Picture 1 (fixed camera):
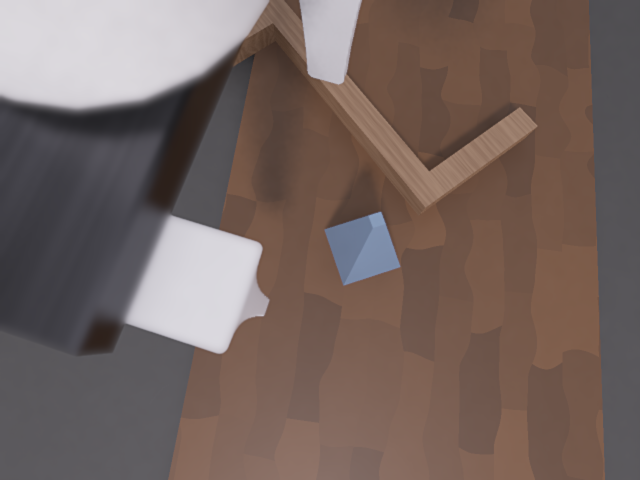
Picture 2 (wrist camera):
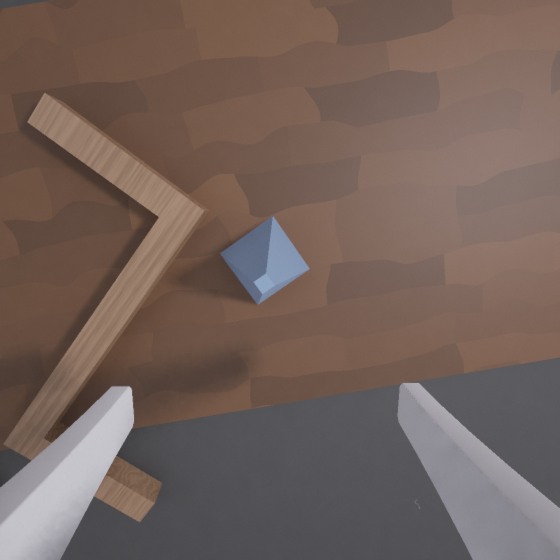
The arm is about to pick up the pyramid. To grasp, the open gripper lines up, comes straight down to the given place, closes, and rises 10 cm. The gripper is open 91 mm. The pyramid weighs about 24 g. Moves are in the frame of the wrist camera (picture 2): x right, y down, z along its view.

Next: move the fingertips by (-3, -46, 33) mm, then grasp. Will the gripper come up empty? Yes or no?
No

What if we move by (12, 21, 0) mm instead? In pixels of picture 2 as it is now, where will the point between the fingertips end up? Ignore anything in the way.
(302, 464)
